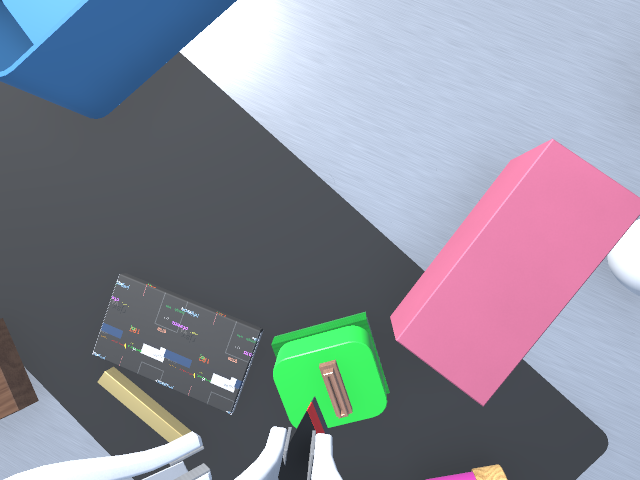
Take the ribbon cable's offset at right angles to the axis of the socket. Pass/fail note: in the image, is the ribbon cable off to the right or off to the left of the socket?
Off to the left
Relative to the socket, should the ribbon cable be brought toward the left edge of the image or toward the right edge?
It should be brought toward the right edge.
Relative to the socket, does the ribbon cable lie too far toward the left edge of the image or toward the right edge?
It lies too far toward the left edge.
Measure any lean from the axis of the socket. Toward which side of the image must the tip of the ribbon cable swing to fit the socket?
Left
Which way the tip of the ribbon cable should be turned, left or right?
It should be turned to the left.
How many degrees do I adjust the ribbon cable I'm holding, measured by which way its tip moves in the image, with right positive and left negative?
-17°
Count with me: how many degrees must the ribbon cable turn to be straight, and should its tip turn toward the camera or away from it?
5 degrees, away from the camera.
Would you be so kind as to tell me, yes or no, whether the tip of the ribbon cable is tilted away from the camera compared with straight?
No
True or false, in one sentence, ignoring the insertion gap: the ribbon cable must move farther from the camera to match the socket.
True, it must move farther from the camera.
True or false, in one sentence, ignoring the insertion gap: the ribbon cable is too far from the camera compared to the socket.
False, it is not too far from the camera.
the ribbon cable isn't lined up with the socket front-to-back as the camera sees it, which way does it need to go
back, away from the camera
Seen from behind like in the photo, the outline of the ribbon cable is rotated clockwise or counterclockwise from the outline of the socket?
counterclockwise
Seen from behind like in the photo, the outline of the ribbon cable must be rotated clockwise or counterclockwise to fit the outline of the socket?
clockwise
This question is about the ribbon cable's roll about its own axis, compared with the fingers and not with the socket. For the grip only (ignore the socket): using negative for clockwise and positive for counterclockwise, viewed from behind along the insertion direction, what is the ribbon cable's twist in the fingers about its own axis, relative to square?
29°
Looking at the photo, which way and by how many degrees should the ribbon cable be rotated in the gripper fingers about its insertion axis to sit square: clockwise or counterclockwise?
clockwise, 29°
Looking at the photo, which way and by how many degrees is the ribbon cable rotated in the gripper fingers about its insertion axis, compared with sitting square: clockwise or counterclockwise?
counterclockwise, 29°
